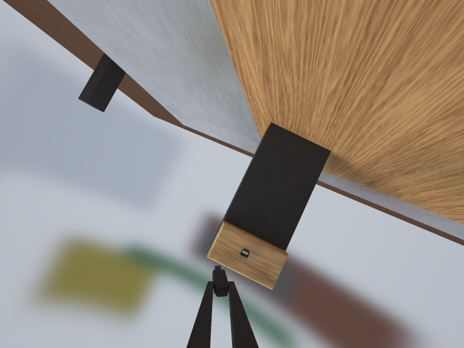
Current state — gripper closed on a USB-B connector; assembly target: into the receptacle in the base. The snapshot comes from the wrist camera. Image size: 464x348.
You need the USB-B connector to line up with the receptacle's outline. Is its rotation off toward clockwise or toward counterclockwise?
It's off toward counterclockwise.
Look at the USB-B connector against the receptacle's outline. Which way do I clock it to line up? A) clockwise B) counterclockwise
A
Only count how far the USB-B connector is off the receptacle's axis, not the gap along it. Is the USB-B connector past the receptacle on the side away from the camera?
Yes
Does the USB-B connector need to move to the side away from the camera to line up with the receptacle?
No
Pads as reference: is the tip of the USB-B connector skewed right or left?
left
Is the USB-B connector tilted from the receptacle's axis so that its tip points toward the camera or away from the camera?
toward
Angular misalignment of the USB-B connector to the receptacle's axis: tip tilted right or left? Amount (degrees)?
left, 9°
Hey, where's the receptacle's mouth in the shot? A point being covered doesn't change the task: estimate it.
(245, 252)
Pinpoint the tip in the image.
(217, 268)
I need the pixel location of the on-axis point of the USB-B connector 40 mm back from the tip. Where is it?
(222, 291)
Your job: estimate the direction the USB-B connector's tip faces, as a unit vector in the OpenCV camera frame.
[-0.17, 0.01, 0.99]
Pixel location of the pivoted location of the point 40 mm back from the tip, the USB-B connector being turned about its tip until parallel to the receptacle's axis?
(214, 288)
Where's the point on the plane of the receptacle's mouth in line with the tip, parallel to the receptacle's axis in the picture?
(217, 266)
